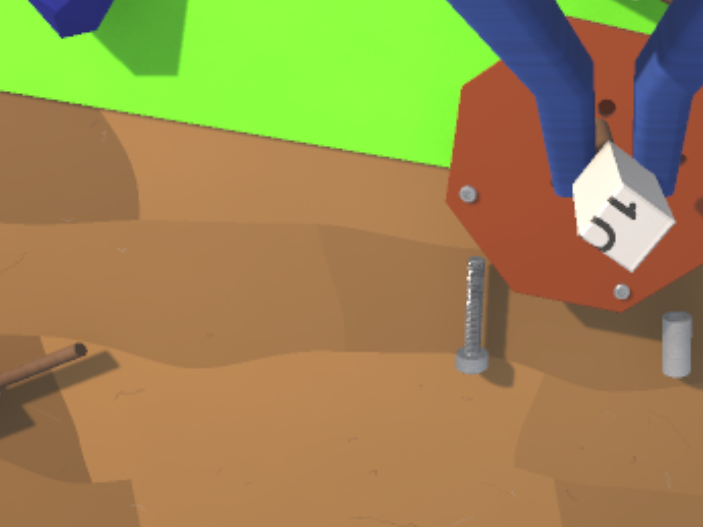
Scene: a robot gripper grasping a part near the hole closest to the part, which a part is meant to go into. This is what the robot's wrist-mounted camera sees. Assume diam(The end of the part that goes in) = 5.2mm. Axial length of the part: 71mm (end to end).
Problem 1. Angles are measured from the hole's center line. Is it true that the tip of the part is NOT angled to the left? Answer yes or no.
no

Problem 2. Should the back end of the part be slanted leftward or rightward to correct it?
It should be slanted leftward.

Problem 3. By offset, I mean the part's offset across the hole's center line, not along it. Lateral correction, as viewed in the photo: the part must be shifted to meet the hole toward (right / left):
Right

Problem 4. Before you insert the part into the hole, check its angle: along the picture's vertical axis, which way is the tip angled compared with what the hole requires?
Up

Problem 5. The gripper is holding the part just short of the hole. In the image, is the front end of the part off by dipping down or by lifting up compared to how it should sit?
up

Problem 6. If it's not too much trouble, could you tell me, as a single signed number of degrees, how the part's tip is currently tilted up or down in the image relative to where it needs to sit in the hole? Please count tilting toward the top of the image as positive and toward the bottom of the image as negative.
+5°
